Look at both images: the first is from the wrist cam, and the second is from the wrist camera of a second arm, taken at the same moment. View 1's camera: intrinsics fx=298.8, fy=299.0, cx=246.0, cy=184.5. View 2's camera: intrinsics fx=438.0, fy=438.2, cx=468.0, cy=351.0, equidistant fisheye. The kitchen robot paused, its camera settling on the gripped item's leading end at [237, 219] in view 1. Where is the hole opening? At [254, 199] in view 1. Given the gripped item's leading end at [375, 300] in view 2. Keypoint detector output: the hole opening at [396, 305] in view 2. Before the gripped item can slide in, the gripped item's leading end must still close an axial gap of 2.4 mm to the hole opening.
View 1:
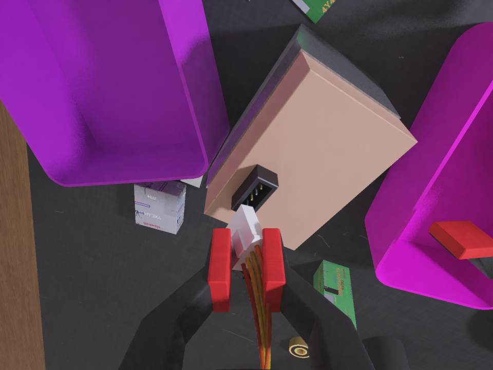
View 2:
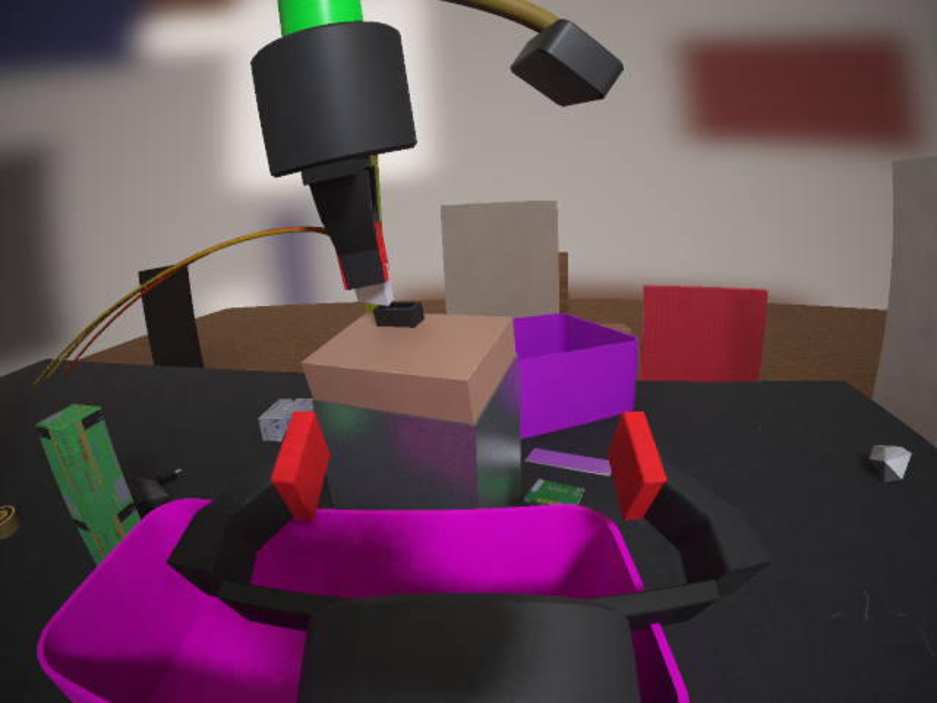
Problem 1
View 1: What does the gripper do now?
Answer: Swing the gripped item's rear end 15° to the left, pivoting on its leading end. Shift the gripped item 8.2 mm to the right and 11.7 mm nearer to the camera. Then guide it straight in.

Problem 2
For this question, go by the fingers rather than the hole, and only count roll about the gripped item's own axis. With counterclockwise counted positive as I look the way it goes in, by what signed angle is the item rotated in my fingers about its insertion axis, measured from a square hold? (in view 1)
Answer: -30°
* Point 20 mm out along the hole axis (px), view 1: [255, 230]
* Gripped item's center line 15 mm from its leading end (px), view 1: [245, 241]
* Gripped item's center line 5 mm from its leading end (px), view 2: [373, 293]
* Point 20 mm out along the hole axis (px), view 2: [389, 270]
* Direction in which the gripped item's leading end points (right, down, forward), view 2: [0.07, 0.74, 0.67]
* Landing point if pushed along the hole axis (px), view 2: [376, 304]
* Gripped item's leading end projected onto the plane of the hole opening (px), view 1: [237, 216]
